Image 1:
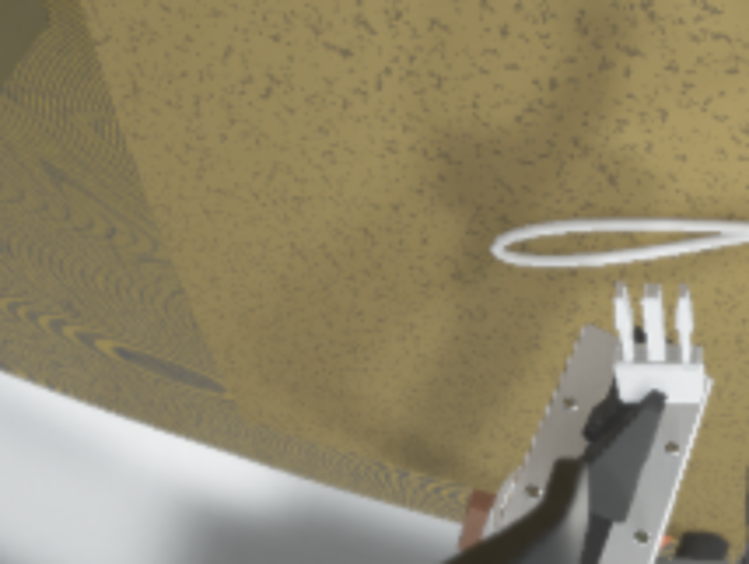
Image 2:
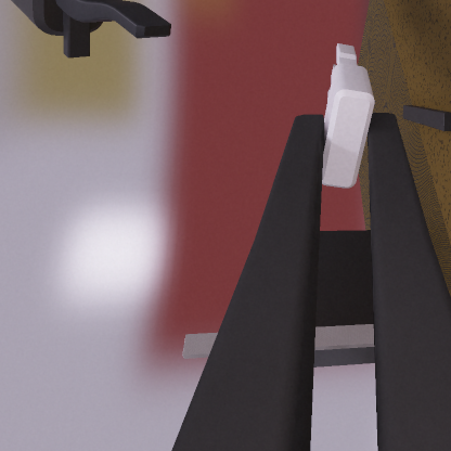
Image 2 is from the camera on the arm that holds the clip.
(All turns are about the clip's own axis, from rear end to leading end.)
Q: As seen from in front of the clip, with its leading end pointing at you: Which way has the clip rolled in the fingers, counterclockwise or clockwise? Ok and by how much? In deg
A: counterclockwise, 13 degrees

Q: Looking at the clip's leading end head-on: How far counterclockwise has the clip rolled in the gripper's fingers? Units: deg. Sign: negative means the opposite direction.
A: 13

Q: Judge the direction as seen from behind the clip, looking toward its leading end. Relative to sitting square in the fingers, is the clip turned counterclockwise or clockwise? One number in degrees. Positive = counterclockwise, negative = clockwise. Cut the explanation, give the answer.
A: -13

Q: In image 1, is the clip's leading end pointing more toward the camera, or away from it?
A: toward
